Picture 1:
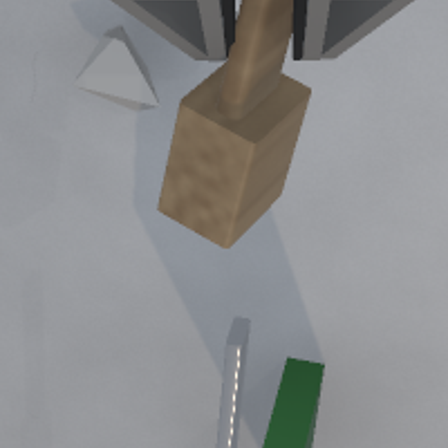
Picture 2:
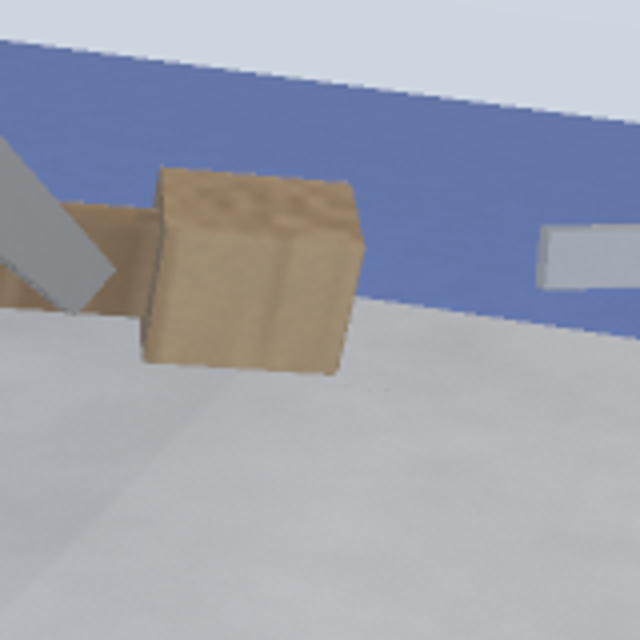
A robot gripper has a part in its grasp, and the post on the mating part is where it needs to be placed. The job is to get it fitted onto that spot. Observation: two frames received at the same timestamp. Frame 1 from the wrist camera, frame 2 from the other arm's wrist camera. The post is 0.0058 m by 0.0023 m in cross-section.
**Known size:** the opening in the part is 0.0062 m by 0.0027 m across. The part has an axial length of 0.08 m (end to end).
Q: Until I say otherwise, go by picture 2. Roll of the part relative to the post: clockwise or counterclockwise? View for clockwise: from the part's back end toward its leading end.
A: Clockwise
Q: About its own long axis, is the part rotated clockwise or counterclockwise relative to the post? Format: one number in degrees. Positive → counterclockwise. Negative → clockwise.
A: -18
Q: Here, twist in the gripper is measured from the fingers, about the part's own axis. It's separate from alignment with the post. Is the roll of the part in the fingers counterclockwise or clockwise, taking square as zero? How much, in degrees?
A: Clockwise, 31°
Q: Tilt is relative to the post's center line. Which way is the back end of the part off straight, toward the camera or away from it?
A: Away from the camera, by 6°.
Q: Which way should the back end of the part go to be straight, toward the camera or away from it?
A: Toward the camera, by 6°.
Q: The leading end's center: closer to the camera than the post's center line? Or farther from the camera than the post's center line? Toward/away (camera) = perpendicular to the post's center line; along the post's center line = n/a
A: Closer
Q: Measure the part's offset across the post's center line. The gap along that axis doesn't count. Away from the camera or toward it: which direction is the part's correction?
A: Away from the camera.
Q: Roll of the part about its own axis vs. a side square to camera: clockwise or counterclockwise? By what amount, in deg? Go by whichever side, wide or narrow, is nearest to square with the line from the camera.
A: Clockwise, 35°
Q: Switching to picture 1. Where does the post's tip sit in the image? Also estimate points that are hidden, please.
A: (238, 331)
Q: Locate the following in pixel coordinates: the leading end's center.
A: (220, 202)
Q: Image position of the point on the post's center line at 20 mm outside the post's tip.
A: (249, 213)
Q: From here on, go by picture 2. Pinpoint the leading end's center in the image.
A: (344, 279)
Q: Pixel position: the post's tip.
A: (542, 258)
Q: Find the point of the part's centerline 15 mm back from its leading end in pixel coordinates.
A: (177, 266)
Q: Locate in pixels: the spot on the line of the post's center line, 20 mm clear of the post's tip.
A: (339, 263)
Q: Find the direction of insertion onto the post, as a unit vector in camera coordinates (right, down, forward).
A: [0.94, 0.02, 0.35]
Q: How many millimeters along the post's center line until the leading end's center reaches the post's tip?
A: 20.7 mm
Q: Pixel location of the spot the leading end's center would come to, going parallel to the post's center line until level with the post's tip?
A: (558, 272)
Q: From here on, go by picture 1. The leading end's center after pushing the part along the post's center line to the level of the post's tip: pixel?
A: (210, 324)
